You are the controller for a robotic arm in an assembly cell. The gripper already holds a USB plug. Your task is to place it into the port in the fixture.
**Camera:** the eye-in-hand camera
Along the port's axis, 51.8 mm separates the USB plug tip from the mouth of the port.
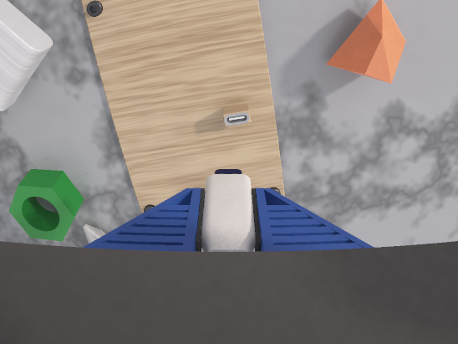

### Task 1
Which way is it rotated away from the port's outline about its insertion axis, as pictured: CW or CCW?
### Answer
CW

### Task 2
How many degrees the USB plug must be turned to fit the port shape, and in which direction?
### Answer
10° counterclockwise

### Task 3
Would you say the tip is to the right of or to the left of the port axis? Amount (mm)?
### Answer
4 mm left

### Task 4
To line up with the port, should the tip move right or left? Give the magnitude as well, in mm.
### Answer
4 mm right

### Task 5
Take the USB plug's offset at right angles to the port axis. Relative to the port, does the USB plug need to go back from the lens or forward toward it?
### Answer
Back from the lens, 4 mm.

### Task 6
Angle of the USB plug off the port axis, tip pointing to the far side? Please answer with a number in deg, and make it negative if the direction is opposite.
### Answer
0

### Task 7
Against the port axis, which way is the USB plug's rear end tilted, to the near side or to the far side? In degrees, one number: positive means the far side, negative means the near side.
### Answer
0

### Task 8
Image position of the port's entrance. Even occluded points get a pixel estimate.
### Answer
(236, 119)

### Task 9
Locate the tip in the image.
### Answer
(228, 172)

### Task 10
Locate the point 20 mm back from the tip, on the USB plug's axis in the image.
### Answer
(228, 210)

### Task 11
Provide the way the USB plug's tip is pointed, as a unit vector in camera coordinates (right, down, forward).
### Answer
[0.00, -0.44, 0.90]

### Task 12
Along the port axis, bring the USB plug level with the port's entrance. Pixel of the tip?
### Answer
(228, 111)
